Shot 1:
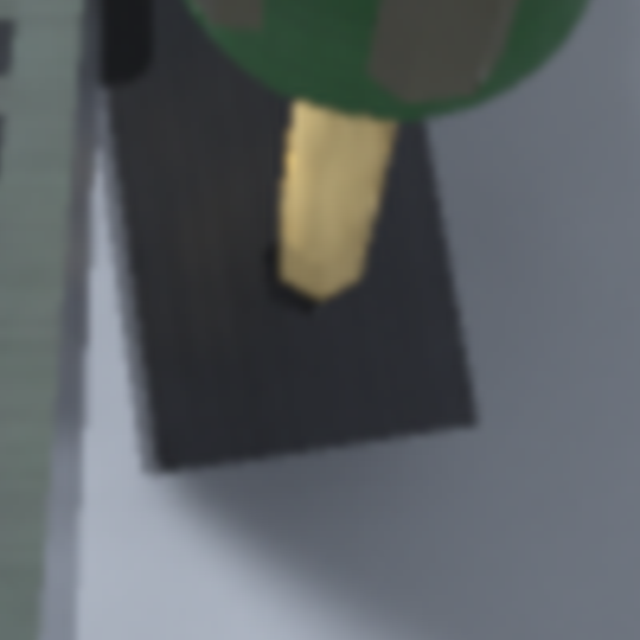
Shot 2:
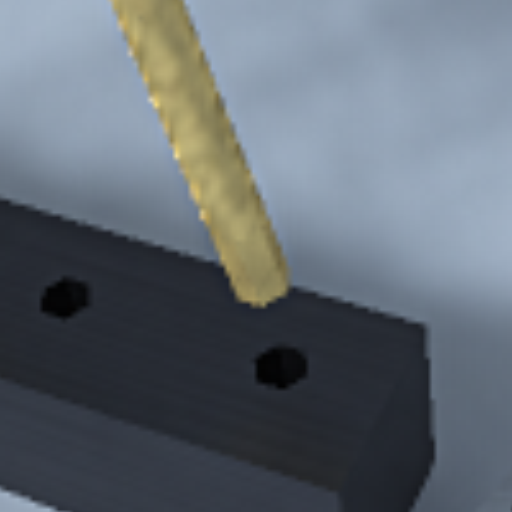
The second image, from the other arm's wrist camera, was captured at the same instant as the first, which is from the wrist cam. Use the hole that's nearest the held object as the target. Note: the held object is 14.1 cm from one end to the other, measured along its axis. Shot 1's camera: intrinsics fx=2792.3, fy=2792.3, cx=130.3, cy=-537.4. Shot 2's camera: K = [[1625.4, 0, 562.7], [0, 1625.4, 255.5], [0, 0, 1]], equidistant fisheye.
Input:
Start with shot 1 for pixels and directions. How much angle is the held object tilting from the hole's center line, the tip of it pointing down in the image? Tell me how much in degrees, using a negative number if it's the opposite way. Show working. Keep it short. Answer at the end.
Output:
Tip at (319, 256)
50 mm back along its center line: (361, 26)
If it were straight, that would be at (410, 194)
The difference has a component of 169.2 px up in the image
At about 17.91 px/mm, that's 169.2 / 17.91 = 9.4 mm
Its tail end leans asin(9.4 / 50) = 11° that way, so its tip points down in the image
=> 11
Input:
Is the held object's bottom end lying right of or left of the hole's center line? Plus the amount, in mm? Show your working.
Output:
Tip at (319, 256), hole at (303, 270)
Gap along the axis ≈ 13.8 mm
Pushed straight in, it lands at (301, 269)
Its miss has a component of 1.5 px left
Scale that way ≈ 12.83 px/mm
Offset = 1.5 / 12.83 = 0.1 mm
=> 0.1 mm left
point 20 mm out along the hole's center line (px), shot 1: (330, 252)
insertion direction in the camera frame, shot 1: [-0.04, 0.34, 0.94]
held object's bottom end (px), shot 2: (265, 287)
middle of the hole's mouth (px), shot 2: (280, 366)
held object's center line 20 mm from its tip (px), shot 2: (207, 149)
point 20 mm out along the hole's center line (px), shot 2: (260, 247)
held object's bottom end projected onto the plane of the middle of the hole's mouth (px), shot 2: (279, 367)
